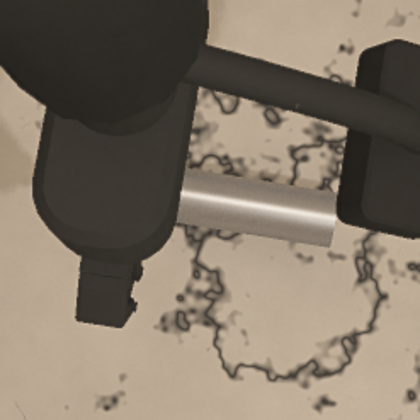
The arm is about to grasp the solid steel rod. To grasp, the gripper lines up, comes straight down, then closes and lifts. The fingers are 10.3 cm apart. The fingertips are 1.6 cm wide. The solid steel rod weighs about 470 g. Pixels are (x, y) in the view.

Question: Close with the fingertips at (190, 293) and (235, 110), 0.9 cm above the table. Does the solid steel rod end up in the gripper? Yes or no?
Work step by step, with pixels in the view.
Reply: Way in: clear.
The fingers overlap it by 2.0 cm from their tips.
Width at the pads: 3.0 cm
Once gripped, the pads press on it head-on.
Weight: about 470 g
Center of mass: (252, 207), 2.1 cm horizontally from the middle of where it's gripped
The pads can hold that.
Answer: Yes
